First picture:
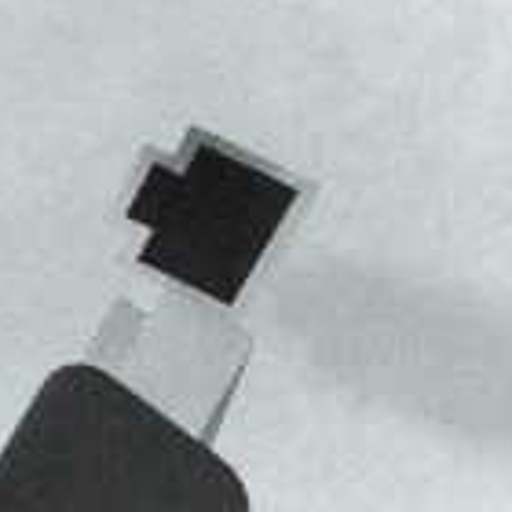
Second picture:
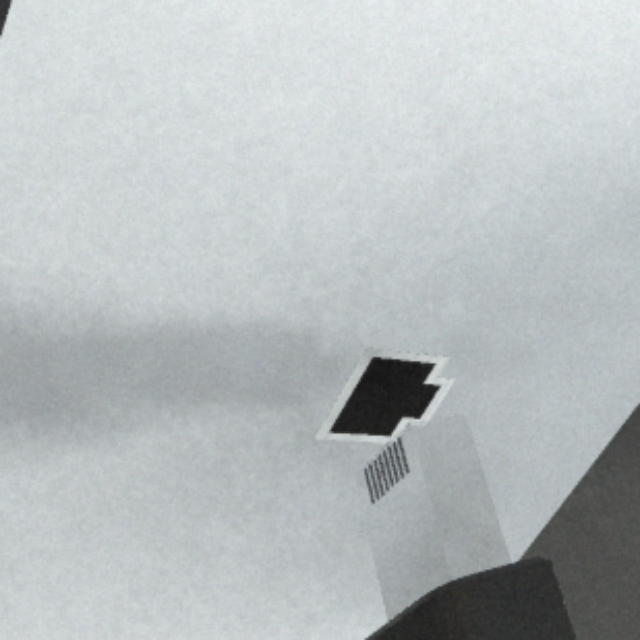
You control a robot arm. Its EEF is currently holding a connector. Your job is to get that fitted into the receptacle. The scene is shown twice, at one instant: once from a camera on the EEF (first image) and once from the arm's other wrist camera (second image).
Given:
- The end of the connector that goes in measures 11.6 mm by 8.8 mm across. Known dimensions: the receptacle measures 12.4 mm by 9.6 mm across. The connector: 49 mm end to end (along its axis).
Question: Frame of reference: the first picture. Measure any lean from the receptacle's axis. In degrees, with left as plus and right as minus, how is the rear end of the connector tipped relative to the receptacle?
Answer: +9°

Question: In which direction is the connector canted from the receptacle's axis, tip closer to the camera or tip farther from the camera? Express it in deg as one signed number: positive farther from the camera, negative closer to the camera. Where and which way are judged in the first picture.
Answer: 15

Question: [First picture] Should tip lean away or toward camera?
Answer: toward

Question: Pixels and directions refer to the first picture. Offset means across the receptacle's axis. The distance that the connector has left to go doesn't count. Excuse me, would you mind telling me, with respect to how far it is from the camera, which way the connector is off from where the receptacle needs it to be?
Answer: Too far from the camera

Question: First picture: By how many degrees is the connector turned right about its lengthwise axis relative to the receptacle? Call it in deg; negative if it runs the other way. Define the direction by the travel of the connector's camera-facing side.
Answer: 2

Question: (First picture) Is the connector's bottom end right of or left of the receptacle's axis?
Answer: Left
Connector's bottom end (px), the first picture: [173, 373]
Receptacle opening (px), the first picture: [216, 225]
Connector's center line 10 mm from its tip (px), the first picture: [126, 472]
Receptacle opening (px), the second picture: [382, 397]
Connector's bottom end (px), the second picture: [409, 444]
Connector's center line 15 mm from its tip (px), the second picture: [451, 601]
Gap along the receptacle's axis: 9 mm
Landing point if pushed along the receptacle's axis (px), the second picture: [395, 373]
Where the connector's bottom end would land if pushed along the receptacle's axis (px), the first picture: [196, 264]

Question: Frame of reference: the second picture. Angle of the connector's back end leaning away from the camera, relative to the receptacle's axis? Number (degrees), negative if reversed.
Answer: 17

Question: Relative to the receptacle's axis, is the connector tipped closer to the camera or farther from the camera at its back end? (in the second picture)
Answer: Farther
